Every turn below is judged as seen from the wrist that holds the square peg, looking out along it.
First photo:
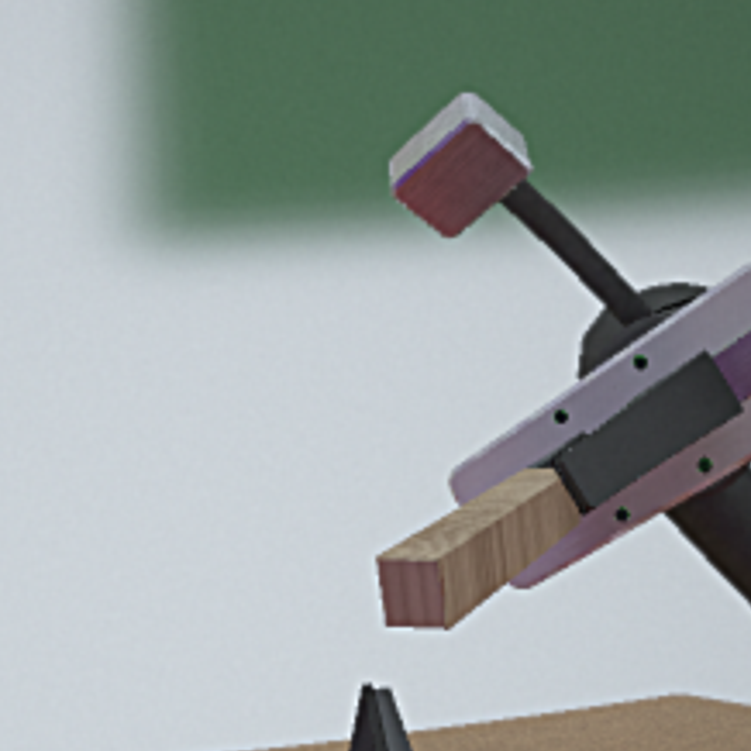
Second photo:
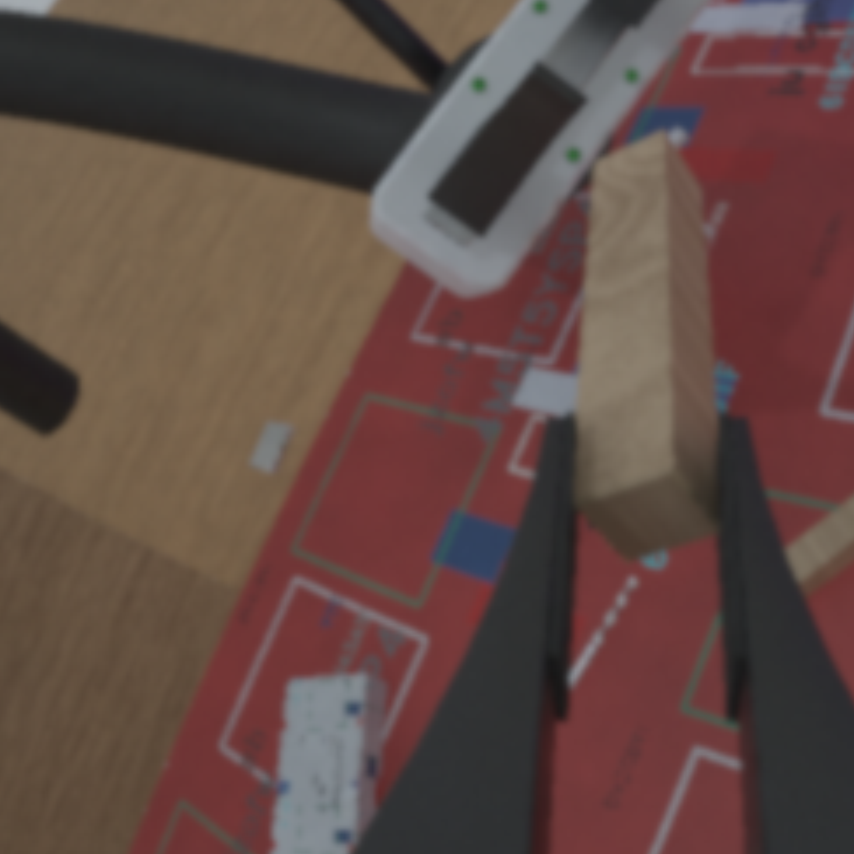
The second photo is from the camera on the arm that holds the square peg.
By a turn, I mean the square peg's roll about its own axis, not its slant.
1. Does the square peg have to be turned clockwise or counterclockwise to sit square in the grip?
clockwise
